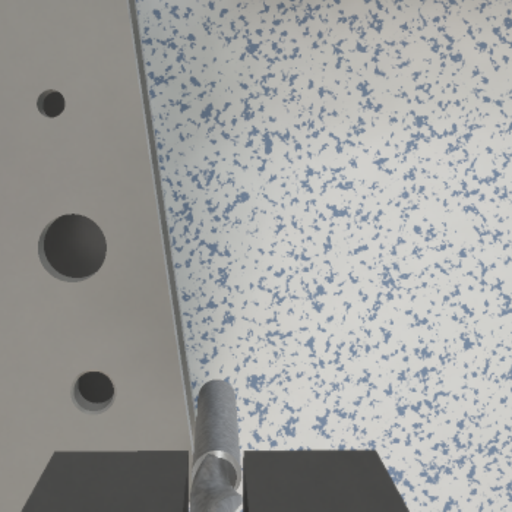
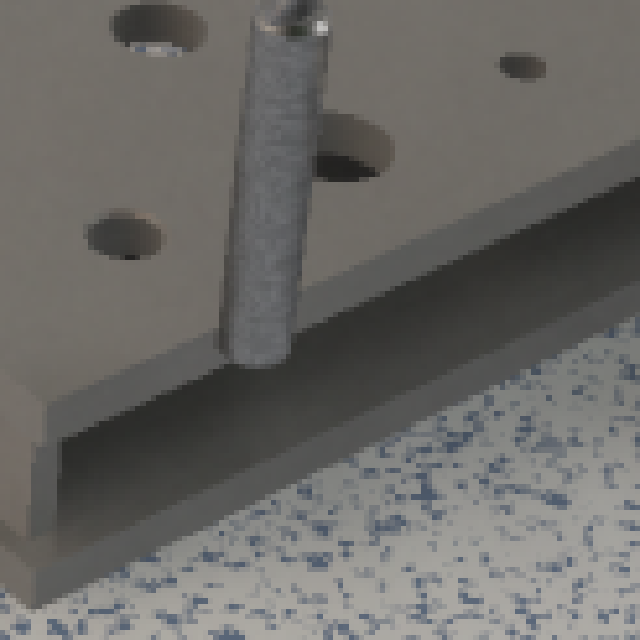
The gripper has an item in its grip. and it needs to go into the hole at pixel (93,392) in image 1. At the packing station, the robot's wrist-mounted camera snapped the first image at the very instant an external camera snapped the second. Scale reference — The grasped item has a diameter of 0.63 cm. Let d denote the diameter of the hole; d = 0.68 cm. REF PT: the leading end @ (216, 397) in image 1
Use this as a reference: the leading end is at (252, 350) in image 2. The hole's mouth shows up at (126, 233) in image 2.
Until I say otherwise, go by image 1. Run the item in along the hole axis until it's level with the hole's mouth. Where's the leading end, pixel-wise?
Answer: (216, 394)
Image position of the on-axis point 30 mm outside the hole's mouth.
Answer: (57, 463)
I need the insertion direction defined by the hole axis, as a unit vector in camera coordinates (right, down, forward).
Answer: [-0.03, -0.01, 1.00]
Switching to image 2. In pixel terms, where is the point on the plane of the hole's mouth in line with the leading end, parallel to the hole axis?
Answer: (251, 365)
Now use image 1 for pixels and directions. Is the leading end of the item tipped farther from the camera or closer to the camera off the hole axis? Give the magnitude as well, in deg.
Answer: 0.3° farther
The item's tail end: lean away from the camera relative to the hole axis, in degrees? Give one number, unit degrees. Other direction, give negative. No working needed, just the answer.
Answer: -0.3
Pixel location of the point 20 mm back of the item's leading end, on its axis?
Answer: (216, 440)
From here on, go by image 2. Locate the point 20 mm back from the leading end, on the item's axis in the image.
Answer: (276, 147)
